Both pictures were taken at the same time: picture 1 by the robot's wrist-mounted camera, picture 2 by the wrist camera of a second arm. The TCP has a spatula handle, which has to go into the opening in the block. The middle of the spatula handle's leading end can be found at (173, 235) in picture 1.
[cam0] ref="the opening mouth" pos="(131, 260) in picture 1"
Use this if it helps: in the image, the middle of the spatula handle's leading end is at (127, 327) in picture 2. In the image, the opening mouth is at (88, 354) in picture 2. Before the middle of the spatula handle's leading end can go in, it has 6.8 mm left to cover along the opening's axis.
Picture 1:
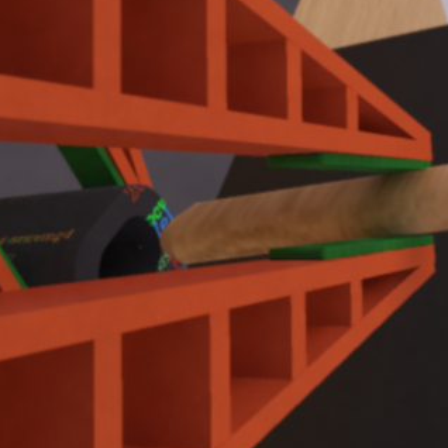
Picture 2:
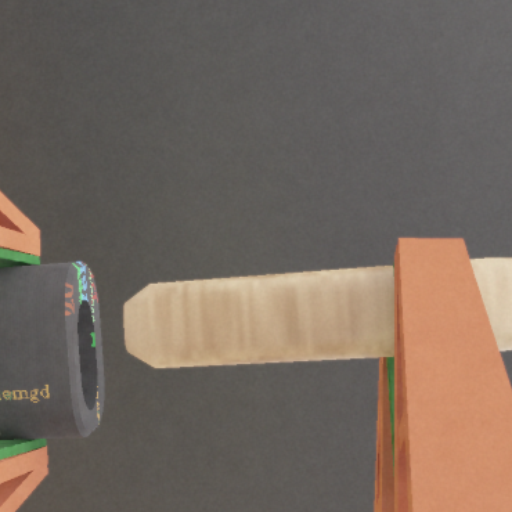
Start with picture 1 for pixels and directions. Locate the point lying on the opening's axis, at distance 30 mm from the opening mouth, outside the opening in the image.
(290, 248)

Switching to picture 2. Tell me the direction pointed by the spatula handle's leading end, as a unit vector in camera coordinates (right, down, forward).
[-0.96, 0.07, 0.28]

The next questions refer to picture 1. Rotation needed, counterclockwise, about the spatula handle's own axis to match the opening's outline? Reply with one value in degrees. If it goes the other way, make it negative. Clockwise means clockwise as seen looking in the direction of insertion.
8

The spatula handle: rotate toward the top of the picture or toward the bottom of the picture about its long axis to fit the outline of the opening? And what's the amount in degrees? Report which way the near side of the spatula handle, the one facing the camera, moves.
Down, 8°

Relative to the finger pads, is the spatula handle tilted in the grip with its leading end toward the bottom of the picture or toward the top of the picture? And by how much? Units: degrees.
Down, 6°

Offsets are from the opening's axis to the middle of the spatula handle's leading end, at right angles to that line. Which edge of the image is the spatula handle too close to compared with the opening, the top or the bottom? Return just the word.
top

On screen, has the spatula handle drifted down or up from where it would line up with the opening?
Up

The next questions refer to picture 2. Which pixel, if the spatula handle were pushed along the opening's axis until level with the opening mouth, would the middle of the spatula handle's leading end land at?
(83, 329)

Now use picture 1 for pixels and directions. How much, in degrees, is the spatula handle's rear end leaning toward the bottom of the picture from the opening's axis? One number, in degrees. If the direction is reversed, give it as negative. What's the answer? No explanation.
-3

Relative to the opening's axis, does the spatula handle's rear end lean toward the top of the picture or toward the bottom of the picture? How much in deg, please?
Up, 3°

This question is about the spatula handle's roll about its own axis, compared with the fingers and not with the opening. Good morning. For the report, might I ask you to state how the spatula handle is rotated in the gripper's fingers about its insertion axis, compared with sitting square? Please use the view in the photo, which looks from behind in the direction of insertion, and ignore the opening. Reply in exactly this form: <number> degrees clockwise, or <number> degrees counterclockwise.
30 degrees counterclockwise

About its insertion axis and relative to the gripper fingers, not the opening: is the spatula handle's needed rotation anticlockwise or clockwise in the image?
clockwise

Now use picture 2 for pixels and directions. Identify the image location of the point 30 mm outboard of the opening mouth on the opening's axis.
(284, 344)

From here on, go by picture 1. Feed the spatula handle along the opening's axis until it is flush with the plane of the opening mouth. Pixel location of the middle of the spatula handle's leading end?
(138, 238)

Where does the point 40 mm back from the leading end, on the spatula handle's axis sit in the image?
(388, 205)

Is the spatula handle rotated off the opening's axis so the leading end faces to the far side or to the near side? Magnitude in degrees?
Far side, 1°
